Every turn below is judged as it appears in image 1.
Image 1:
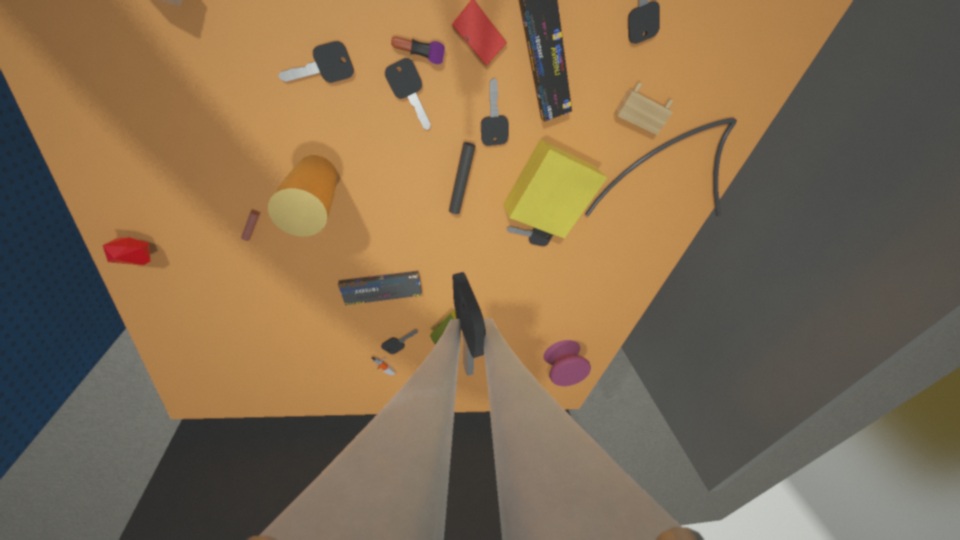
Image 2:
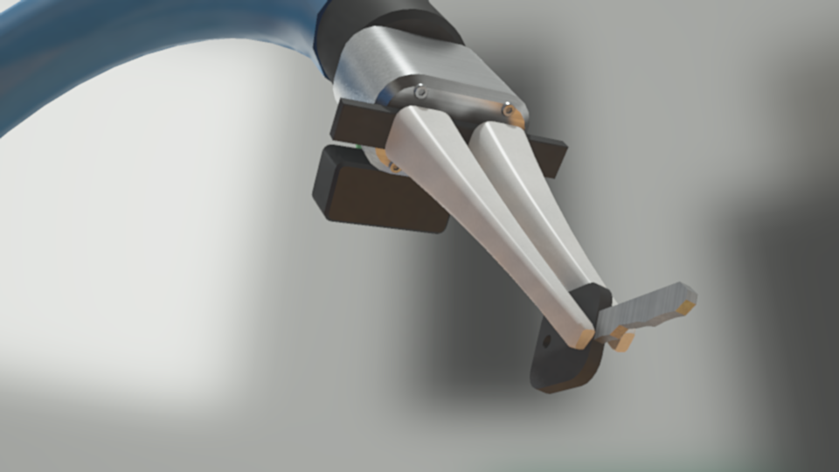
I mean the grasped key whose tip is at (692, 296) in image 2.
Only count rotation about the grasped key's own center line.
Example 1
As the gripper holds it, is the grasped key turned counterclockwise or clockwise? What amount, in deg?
18.4° counterclockwise
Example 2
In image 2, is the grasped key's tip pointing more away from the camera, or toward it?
toward
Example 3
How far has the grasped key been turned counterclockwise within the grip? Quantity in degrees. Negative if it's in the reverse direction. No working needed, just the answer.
18.4
